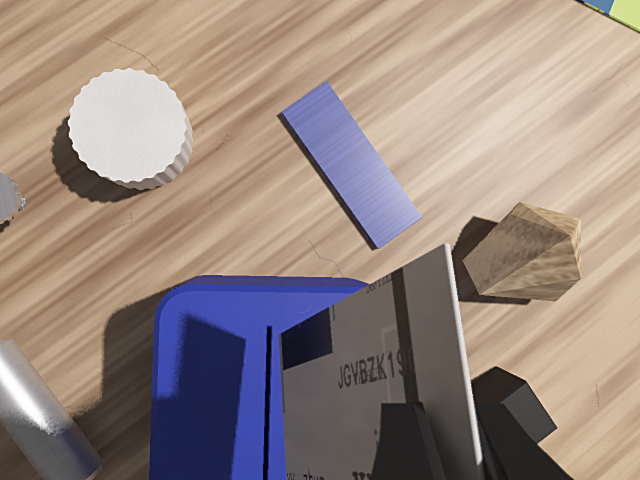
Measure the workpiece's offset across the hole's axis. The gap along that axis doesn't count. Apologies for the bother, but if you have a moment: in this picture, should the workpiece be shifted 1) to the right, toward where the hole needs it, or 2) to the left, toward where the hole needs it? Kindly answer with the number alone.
2

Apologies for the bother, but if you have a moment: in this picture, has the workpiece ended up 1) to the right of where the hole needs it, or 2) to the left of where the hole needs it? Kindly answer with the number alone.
1

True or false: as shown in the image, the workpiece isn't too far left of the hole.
True

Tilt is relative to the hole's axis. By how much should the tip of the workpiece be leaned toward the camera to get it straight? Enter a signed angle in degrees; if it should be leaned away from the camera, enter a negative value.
15.3°

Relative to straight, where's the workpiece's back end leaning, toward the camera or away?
It's leaning toward the camera.

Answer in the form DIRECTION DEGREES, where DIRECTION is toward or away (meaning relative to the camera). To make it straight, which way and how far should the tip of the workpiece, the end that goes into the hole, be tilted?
toward 15.3

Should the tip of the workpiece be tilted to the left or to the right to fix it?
The tip should be tilted to the right.

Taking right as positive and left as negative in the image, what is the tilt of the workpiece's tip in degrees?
-16.8°

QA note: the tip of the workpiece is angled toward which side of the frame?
Left

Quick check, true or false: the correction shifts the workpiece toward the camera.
False

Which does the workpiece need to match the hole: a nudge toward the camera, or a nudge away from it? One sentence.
It needs a nudge away from the camera.

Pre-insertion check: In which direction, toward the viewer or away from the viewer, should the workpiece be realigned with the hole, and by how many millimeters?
Away from the viewer, 1.3 mm
